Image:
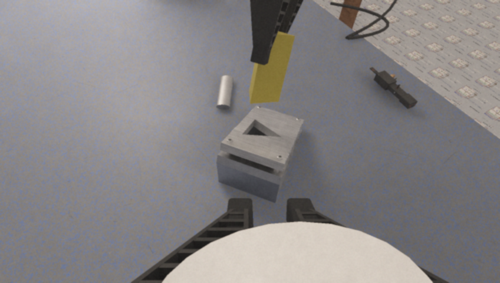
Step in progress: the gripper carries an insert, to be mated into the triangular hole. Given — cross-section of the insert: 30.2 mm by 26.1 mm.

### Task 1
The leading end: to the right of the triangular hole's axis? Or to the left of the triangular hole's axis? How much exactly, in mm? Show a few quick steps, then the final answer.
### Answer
Leading end at (259, 98), triangular hole at (259, 129)
Gap along the axis ≈ 29.1 mm
Pushed straight in, it lands at (253, 127)
Its miss has a component of 6.8 px to the left
Scale that way ≈ 1.08 px/mm
Offset = 6.8 / 1.08 = 6.3 mm
=> 6.3 mm left
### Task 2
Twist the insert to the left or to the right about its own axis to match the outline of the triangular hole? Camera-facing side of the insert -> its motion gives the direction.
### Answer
Left
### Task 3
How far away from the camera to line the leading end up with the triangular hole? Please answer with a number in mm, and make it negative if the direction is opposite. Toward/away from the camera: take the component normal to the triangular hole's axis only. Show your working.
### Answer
Leading end at (259, 98), triangular hole at (259, 129)
Gap along the axis ≈ 29.1 mm
Pushed straight in, it lands at (253, 127)
Its miss has a component of 0.6 px further from the camera
Scale that way ≈ 0.48 px/mm
Offset = 0.6 / 0.48 = 1.2 mm
=> -1.2
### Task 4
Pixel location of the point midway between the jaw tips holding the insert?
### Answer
(265, 59)
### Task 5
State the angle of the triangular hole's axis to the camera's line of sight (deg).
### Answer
63
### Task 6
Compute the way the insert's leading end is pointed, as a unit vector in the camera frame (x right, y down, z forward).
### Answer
[-0.18, 0.85, 0.49]
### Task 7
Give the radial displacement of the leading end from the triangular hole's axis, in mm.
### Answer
6.5
